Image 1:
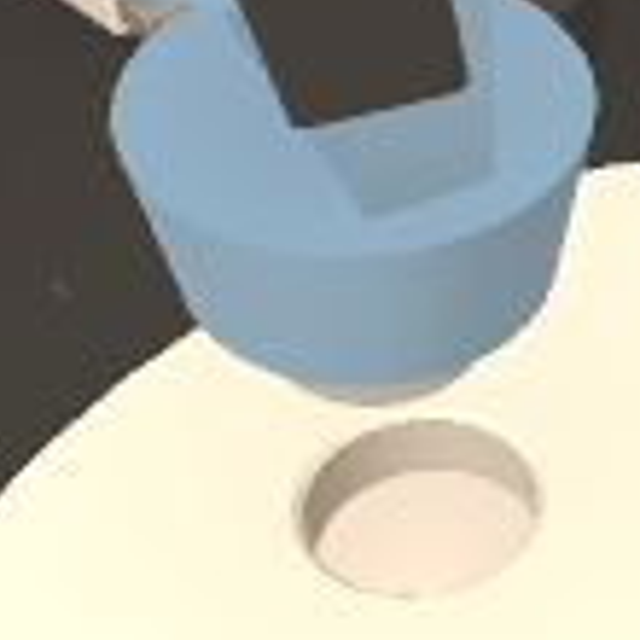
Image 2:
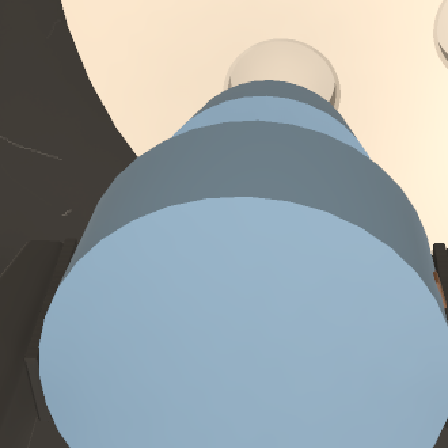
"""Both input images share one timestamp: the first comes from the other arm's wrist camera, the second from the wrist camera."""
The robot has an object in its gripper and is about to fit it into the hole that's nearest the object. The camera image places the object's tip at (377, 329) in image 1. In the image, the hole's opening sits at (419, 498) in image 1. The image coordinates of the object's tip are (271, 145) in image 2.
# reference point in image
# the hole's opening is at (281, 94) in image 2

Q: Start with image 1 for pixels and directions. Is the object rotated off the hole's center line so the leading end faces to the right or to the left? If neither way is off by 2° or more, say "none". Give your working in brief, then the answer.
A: Leading end at (377, 329)
20 mm back along its center line: (361, 163)
If it were straight, that would be at (349, 165)
The difference has a component of 11.9 px to the right
At about 11.35 px/mm, that's 11.9 / 11.35 = 1.0 mm
Its back end leans asin(1.0 / 20) = 3° that way, so its leading end points to the left
=> left
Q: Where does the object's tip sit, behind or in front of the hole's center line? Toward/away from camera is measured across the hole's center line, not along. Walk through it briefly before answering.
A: Image 1: leading end at (377, 329), hole at (419, 498)
Image 2: leading end at (271, 145), hole at (281, 94)
Let g be the gap along the axis, d the offset away from image 1's camera, and s the offset to the right in image 1
s ≈ -1.5 mm
In image 1 it looks 16.7 mm out along the axis: 0.67 g + 0.74 d = 16.7
In image 2 it looks -1.5 mm across the axis (right is positive): -1.0 d - 0.07 s = -1.5
Solving: g = 23.2 mm, d = 1.6 mm
=> behind
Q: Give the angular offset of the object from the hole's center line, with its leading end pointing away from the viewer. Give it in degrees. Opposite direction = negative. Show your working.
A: Leading end at (377, 329)
20 mm back along its center line: (361, 163)
If it were straight, that would be at (349, 165)
The difference has a component of 0.6 px away from the viewer
At about 7.15 px/mm, that's 0.6 / 7.15 = 0.1 mm
Its back end leans asin(0.1 / 20) = 0° that way
=> 0
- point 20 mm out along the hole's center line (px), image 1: (398, 361)
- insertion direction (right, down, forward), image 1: [0.03, 0.65, 0.76]
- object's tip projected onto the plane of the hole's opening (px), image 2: (275, 100)
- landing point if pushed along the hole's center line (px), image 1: (403, 489)
